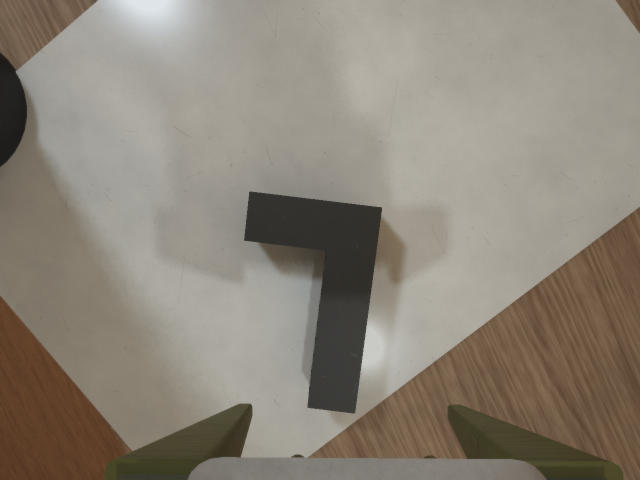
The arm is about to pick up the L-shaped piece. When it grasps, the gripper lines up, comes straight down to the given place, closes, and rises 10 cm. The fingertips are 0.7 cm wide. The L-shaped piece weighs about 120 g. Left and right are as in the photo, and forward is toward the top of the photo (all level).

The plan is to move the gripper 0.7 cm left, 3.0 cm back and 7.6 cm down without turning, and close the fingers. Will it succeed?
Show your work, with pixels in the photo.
Open fingertips: (265, 394) and (395, 395)
Their height above the table: 1.6 cm
Way in: clear.
The fingers overlap it by 1.5 cm from their tips.
Width at the pads: 2.7 cm
Once gripped, the pads press on it head-on.
Weight: about 120 g
Center of mass: (328, 280), 7.1 cm horizontally from the middle of where it's gripped
The pads can hold that.
Answer: Yes
